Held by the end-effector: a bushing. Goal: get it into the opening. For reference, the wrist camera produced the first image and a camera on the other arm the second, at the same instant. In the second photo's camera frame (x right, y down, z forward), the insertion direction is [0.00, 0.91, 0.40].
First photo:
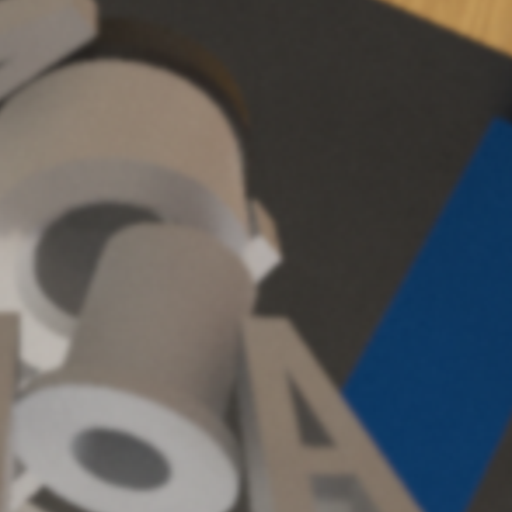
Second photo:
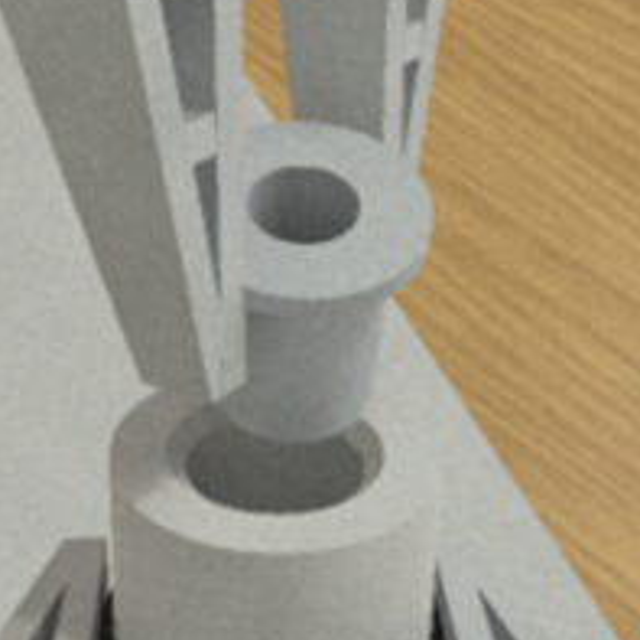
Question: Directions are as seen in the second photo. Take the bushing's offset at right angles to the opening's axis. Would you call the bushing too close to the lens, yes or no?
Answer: No
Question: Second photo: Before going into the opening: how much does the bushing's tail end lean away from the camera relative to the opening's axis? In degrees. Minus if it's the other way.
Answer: -20
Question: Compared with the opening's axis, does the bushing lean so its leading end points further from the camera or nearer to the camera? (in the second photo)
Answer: further
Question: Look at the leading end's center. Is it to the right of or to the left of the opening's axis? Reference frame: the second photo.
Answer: right
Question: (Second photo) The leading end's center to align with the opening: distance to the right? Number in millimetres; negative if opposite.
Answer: -1.2
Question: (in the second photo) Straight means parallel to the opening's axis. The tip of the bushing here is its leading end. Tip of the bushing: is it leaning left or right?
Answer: Left.
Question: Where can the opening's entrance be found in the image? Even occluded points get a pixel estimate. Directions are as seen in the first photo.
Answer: [109, 275]
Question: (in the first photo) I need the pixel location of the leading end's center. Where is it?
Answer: [178, 276]
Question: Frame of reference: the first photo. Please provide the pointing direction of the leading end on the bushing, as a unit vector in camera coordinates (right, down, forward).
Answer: [0.31, -0.64, 0.71]
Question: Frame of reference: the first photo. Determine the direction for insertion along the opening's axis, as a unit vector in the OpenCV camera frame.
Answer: [0.04, -0.48, 0.88]
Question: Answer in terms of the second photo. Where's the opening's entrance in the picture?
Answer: [274, 449]
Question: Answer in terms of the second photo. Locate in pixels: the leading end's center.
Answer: [291, 374]
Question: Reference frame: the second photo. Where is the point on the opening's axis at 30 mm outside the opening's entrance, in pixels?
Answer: [282, 88]
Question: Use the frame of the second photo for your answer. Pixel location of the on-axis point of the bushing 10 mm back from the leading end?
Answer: [296, 291]
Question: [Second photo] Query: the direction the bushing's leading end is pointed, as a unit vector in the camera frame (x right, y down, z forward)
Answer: [-0.01, 0.72, 0.69]
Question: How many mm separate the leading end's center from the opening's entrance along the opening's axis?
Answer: 3.1 mm
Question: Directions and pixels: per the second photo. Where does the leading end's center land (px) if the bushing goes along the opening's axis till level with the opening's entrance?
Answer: [290, 406]
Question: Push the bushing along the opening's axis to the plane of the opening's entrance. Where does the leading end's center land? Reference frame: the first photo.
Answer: [176, 254]
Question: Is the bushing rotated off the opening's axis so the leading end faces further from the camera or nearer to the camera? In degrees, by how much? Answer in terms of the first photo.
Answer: 12 degrees nearer
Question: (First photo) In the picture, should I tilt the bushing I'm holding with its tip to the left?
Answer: Yes
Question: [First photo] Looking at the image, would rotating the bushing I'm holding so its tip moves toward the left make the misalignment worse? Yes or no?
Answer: No
